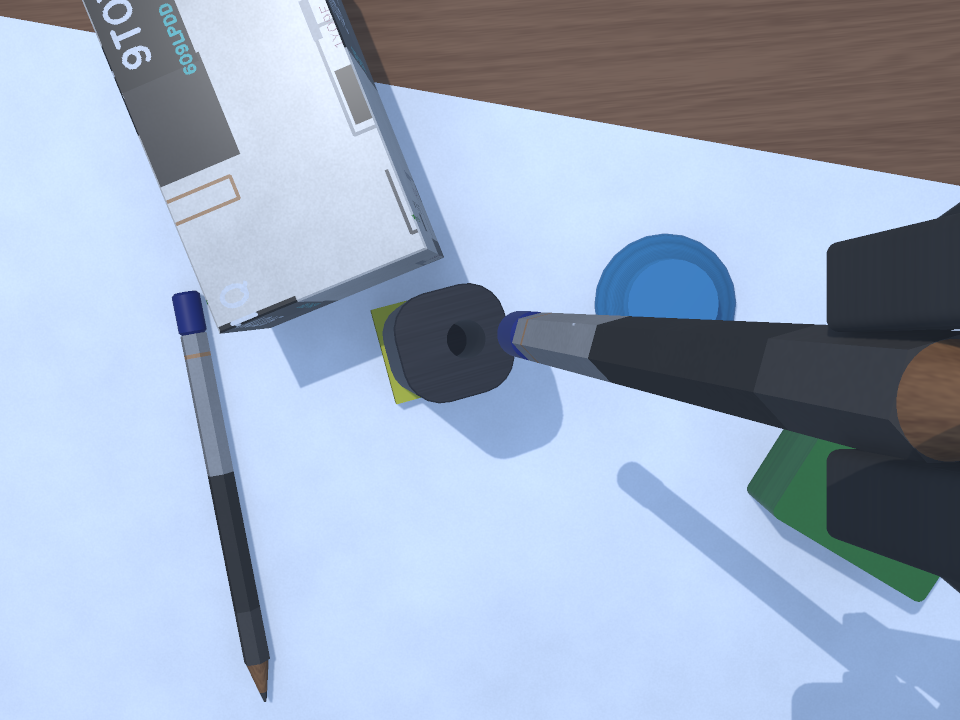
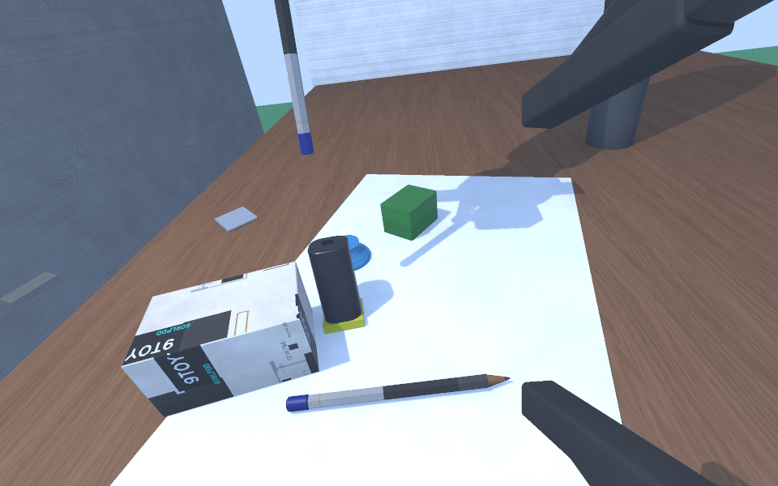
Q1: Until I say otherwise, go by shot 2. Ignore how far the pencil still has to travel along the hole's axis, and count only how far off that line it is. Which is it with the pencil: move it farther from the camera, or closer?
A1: Move it closer to the camera, 1.3 mm.

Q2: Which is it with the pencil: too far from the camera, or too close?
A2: Too far from the camera, 1.3 mm.

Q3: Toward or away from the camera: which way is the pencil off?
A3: Away from the camera

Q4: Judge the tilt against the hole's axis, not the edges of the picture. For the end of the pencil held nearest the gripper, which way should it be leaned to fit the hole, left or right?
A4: left

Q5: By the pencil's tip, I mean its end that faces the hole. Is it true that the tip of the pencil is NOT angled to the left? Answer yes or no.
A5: no
